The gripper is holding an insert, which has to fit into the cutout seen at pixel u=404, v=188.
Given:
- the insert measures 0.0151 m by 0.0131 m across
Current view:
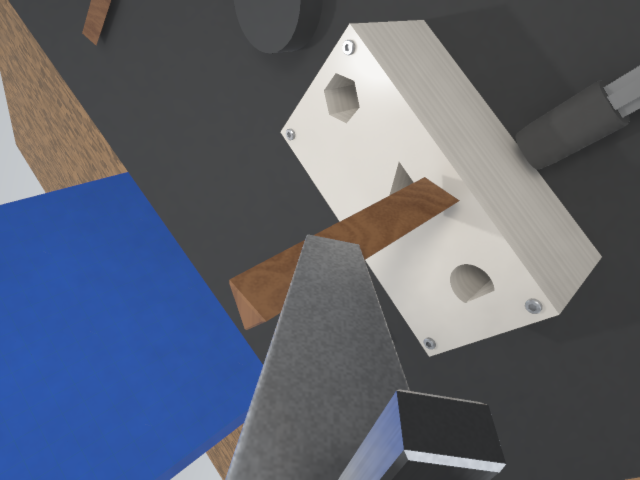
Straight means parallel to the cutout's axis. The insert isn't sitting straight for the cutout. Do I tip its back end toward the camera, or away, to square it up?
Toward

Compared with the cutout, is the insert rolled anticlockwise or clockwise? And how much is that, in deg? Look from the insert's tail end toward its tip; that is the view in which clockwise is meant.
Anticlockwise, 24 degrees

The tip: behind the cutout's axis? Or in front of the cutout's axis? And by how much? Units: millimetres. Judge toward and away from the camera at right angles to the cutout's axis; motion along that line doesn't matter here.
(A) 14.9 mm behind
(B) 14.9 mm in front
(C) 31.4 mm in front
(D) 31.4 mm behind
B

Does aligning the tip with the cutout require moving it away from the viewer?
Yes

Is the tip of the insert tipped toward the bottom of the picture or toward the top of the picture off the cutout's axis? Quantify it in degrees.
Up, 1 degree

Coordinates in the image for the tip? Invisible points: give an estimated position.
(438, 197)

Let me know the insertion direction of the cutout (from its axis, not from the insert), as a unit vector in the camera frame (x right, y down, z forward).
[0.70, -0.35, 0.62]

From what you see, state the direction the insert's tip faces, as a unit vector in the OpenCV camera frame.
[0.74, -0.40, 0.54]

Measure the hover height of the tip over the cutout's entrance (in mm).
4.5 mm

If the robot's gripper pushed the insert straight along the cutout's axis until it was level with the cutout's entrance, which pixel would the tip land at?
(445, 194)
